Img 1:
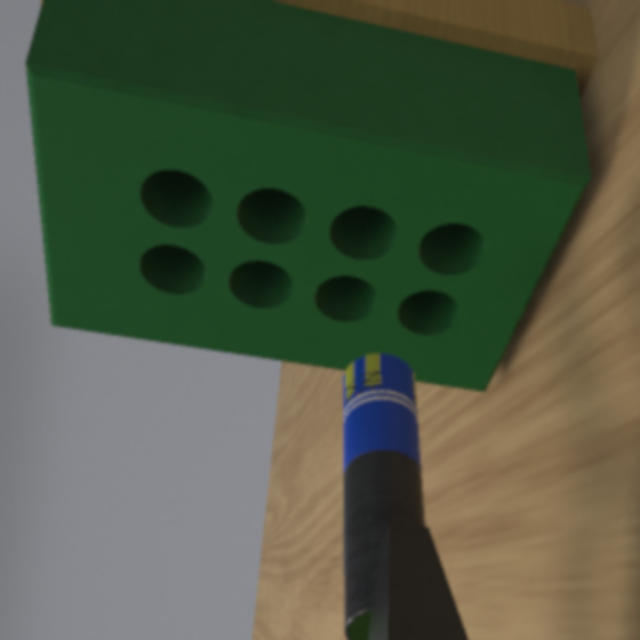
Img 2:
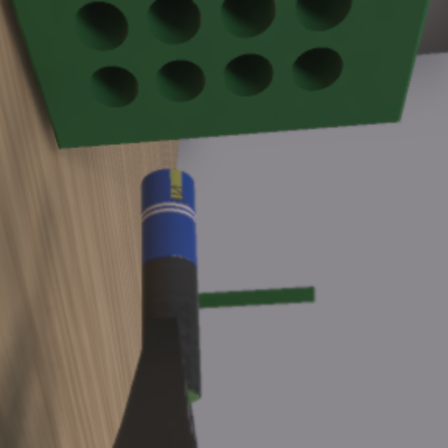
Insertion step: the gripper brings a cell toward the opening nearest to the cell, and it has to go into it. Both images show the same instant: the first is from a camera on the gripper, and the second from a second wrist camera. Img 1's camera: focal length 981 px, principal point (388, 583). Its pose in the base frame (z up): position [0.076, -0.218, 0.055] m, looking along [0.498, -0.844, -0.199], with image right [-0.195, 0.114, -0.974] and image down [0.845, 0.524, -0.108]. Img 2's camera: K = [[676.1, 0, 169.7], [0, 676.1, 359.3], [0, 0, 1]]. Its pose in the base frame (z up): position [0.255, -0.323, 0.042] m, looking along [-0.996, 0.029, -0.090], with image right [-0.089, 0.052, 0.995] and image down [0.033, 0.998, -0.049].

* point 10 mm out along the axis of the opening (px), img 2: (180, 114)

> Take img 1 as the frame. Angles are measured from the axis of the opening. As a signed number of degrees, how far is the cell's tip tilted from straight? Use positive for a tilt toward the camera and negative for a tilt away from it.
-8.0°
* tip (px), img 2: (167, 183)

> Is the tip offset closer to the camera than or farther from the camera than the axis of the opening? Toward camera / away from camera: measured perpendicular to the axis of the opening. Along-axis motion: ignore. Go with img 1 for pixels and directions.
farther
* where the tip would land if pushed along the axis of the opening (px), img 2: (168, 82)
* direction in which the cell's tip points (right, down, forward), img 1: [-0.03, -0.80, 0.59]
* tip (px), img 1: (379, 380)
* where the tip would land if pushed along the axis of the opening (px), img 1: (379, 237)
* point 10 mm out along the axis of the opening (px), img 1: (362, 280)
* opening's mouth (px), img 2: (180, 81)
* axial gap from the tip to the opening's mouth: 29.1 mm
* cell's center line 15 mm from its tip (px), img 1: (381, 455)
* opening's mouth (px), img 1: (363, 233)
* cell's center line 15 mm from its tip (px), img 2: (169, 250)
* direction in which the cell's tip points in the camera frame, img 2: [-0.02, -0.94, 0.35]
